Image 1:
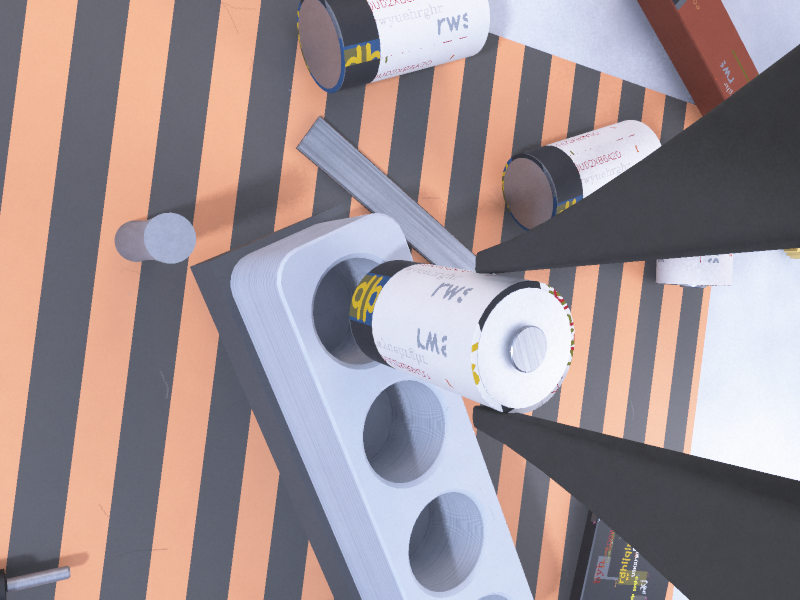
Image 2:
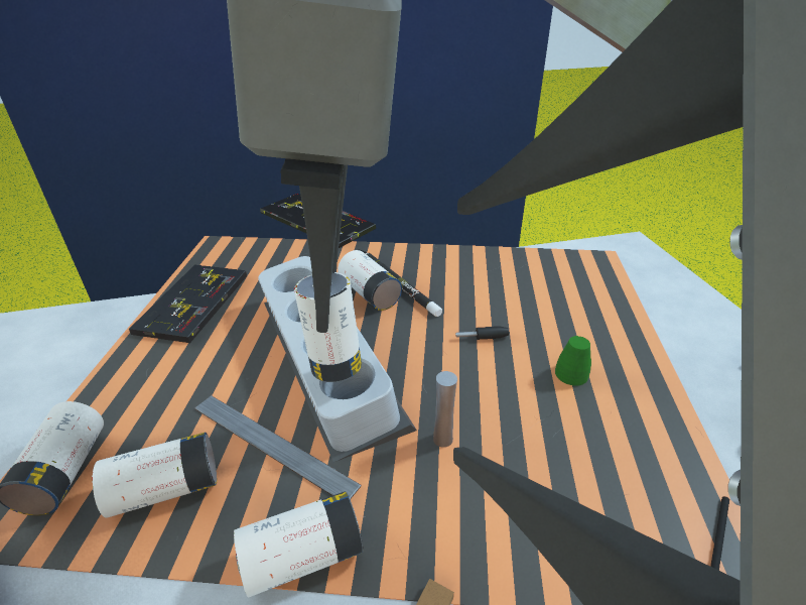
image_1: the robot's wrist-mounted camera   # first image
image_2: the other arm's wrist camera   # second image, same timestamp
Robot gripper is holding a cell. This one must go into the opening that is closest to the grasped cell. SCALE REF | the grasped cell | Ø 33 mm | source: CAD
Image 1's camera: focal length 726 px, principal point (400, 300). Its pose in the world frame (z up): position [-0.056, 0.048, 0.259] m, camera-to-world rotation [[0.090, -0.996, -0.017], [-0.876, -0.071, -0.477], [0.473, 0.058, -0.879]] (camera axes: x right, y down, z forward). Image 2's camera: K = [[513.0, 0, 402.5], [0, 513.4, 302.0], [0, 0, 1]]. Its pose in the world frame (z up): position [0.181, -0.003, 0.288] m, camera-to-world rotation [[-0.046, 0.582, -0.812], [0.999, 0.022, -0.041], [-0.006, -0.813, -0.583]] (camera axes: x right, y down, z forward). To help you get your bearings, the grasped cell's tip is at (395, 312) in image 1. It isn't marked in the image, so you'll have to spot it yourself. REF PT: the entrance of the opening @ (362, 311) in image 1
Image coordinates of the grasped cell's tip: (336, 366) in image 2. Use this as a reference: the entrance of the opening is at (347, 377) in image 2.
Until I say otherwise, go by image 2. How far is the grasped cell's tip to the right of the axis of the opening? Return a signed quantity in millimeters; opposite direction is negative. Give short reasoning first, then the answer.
Tip at (336, 366), opening at (347, 377)
Gap along the axis ≈ 11.7 mm
Pushed straight in, it lands at (340, 378)
Its miss has a component of 6.6 px to the left
Scale that way ≈ 1.52 px/mm
Offset = 6.6 / 1.52 = 4.3 mm
=> -4.3
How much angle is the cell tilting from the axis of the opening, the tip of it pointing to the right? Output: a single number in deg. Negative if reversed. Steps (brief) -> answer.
Tip at (336, 366)
30 mm back along its center line: (329, 328)
If it were straight, that would be at (325, 332)
The difference has a component of 5.3 px to the right
At about 1.64 px/mm, that's 5.3 / 1.64 = 3.2 mm
Its tail end leans asin(3.2 / 30) = 6° that way, so its tip points to the left
=> -6
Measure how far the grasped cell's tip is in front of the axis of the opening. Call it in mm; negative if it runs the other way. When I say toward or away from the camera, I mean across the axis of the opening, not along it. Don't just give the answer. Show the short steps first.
Image 2: tip at (336, 366), opening at (347, 377)
Image 1: tip at (395, 312), opening at (362, 311)
Let g be the gap along the axis, d the offset away from image 2's camera, and s the offset to the right in image 2
s ≈ -4.4 mm
In image 2 it looks 9.3 mm out along the axis: 0.7 g + 0.71 d + 0.01 s = 9.3
In image 1 it looks 0.2 mm across the axis (down is positive): 0.95 d + 0.3 s = 0.2
Solving: g = 11.7 mm, d = 1.6 mm
=> -1.6
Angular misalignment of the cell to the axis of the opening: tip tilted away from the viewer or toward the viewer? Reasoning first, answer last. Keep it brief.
If it were straight, the cell would be seen about 46° from end-on
It's seen about 53° from end-on
Its tail end leans 53 - 46 = 7° away from the viewer, so its tip points toward the viewer
=> Toward
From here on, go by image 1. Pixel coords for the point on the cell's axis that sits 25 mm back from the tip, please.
(441, 324)
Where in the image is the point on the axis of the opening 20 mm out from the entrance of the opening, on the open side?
(399, 311)
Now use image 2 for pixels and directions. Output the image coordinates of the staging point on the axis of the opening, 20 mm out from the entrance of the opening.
(340, 356)
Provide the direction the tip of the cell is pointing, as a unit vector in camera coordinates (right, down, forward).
[0.07, 0.85, 0.52]
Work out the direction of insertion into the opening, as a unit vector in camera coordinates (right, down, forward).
[0.14, 0.77, 0.63]
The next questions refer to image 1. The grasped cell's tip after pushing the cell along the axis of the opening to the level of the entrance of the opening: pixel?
(374, 311)
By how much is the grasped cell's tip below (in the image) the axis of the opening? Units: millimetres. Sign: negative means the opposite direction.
0.2
